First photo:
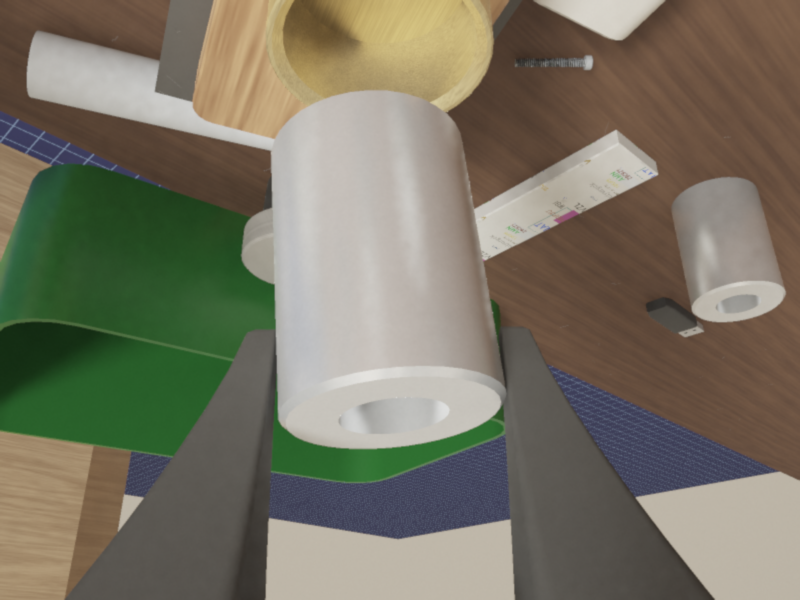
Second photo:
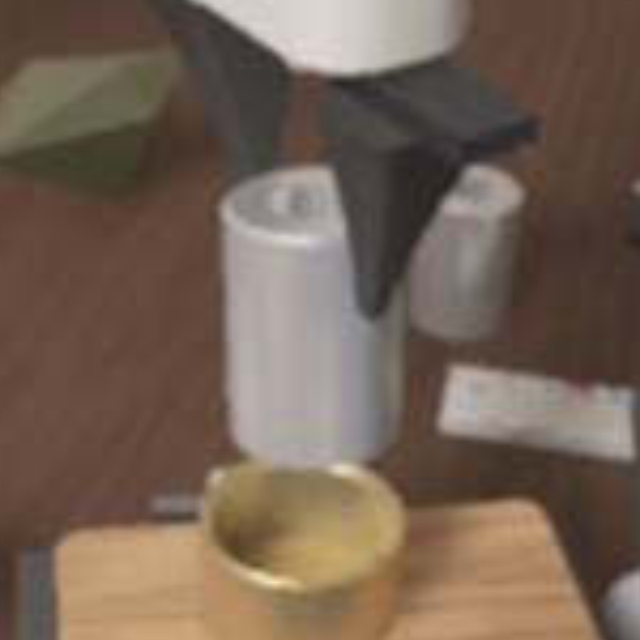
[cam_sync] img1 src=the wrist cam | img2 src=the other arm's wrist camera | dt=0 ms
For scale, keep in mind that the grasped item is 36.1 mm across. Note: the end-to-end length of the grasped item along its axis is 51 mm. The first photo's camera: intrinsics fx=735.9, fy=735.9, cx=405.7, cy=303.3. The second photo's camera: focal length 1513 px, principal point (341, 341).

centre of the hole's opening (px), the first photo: (379, 53)
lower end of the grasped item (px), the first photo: (367, 158)
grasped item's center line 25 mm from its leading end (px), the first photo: (379, 273)
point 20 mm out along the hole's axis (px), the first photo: (379, 129)
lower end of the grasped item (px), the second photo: (314, 423)
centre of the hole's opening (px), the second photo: (302, 514)
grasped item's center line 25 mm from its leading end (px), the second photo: (314, 318)
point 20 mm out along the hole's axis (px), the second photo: (306, 442)
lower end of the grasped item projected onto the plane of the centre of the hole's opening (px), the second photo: (309, 518)
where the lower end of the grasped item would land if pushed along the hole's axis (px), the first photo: (369, 55)

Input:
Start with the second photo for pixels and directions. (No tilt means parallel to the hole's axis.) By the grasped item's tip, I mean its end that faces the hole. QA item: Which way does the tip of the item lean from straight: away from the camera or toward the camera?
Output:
The tip leans 5° toward the camera.

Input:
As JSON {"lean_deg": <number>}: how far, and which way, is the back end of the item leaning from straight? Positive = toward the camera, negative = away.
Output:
{"lean_deg": -5}

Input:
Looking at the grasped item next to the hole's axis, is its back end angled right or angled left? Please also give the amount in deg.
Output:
3° left

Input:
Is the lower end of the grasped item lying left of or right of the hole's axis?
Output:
right

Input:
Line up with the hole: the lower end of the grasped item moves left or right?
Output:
left

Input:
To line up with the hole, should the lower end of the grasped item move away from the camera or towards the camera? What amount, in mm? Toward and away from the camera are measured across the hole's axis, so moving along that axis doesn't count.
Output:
1.4 mm away

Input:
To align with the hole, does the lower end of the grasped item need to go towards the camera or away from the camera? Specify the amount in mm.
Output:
1.4 mm away
